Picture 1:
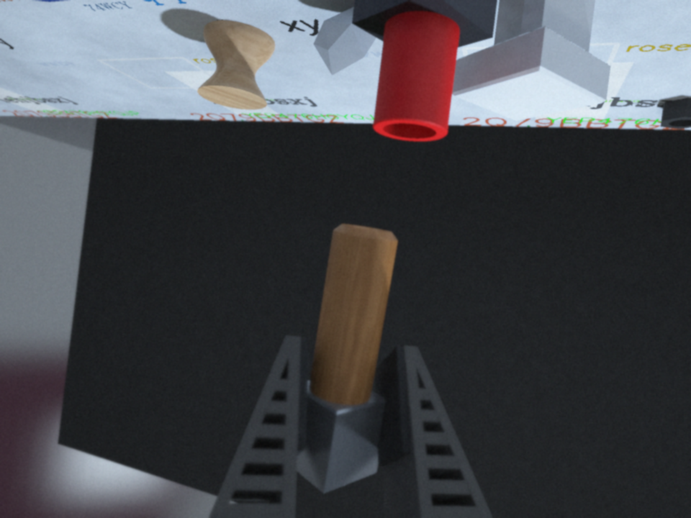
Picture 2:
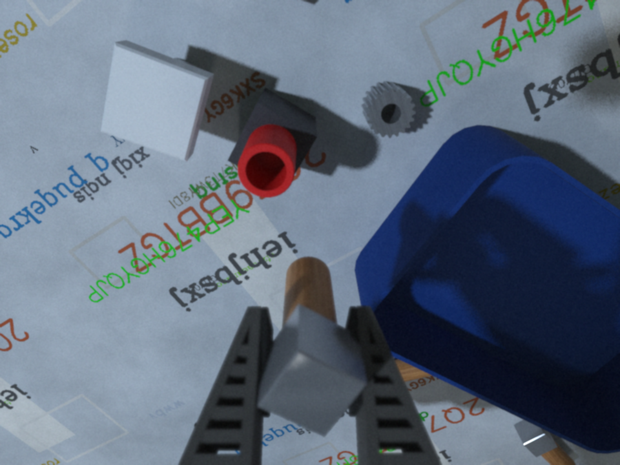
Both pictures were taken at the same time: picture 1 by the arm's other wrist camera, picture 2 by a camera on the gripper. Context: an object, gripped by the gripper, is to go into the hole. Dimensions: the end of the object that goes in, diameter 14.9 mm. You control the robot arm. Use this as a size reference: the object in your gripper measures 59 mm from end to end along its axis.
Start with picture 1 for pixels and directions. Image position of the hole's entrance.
(409, 131)

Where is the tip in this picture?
(366, 228)

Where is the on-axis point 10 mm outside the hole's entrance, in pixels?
(405, 165)

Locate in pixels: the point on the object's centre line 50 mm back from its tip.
(332, 432)

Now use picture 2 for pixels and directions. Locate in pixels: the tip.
(308, 274)

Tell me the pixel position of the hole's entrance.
(266, 171)

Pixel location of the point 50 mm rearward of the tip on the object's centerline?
(311, 370)

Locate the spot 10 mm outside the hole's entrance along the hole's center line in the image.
(263, 181)

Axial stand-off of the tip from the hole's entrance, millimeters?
31.1 mm

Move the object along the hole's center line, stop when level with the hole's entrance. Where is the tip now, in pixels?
(308, 232)

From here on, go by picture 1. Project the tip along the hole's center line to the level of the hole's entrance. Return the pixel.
(383, 93)

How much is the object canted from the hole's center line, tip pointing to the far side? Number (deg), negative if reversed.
-7

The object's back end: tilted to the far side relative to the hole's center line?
yes

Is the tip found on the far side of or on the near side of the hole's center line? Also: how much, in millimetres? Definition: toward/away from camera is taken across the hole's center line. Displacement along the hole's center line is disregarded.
near side, 28.9 mm

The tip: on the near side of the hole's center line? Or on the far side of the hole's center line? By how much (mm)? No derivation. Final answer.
near side, 28.9 mm

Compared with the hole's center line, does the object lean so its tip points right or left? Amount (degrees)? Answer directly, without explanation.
right, 3°

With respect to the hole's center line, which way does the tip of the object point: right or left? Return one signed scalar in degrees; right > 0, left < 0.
3

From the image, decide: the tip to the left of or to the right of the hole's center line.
left

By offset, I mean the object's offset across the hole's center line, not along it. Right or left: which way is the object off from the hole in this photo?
It's off to the left.
